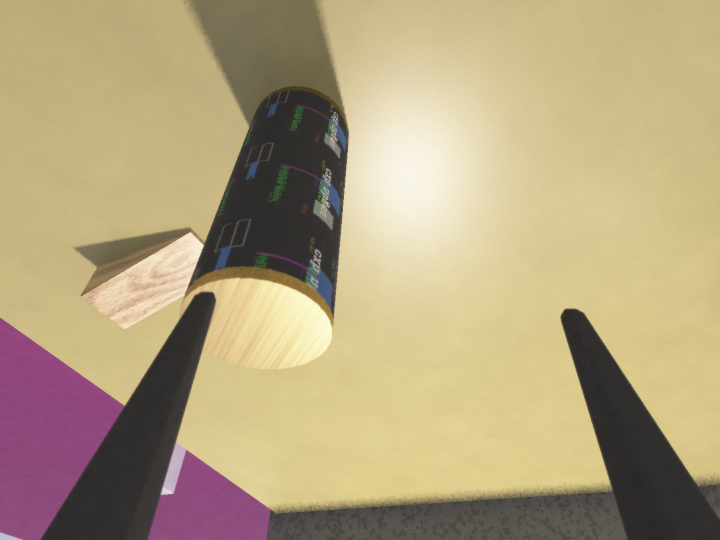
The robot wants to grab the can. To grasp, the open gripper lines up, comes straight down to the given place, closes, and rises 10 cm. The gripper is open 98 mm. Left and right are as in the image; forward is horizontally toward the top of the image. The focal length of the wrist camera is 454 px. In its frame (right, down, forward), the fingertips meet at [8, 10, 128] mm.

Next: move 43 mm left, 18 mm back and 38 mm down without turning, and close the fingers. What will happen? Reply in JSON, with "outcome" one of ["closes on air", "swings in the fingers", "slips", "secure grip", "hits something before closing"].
{"outcome": "secure grip"}
